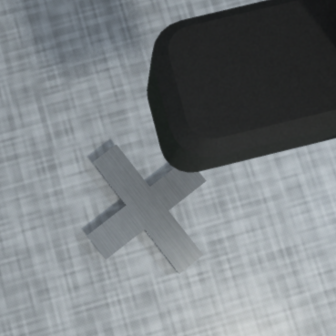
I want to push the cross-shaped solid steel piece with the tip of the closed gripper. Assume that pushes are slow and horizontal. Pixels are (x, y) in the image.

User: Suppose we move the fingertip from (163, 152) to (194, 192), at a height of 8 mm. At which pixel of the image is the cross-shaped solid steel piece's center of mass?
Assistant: (147, 208)

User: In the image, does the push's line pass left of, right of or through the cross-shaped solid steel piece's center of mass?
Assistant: Right of it

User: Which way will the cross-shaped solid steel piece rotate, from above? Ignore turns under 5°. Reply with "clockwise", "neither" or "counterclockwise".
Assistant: clockwise
